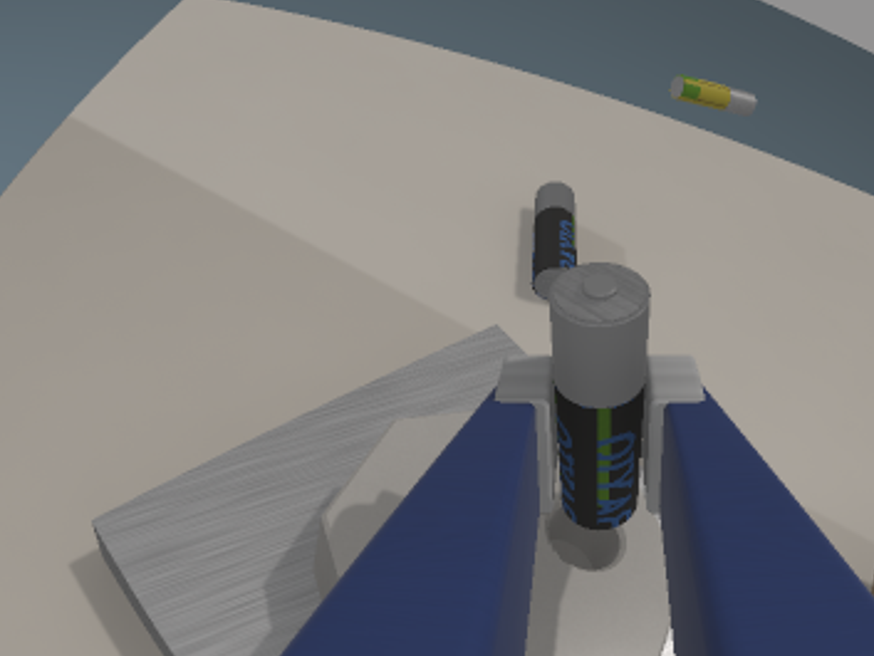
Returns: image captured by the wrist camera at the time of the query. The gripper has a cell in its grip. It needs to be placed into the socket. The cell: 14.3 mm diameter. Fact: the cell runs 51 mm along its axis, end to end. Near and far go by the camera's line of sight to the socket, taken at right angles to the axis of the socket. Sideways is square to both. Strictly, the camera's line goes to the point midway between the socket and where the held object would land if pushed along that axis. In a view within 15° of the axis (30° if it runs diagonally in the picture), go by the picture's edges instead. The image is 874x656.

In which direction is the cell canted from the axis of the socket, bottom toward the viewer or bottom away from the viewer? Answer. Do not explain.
away
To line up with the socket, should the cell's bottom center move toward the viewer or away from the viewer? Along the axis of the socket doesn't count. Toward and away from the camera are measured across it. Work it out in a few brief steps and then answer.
Bottom at (599, 499), socket at (586, 533)
Gap along the axis ≈ 6.9 mm
Pushed straight in, it lands at (586, 518)
Its miss has a component of 12.6 px away from the viewer
Scale that way ≈ 4.04 px/mm
Offset = 12.6 / 4.04 = 3.1 mm
Answer: toward
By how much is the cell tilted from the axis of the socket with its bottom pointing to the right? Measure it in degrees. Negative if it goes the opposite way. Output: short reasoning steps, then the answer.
Bottom at (599, 499)
50 mm back along its center line: (599, 290)
If it were straight, that would be at (726, 309)
The difference has a component of 113.7 px to the left
At about 7.04 px/mm, that's 113.7 / 7.04 = 16.2 mm
Its back end leans asin(16.2 / 50) = 19° that way, so its bottom points to the right
Answer: 19
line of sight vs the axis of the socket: 38 degrees
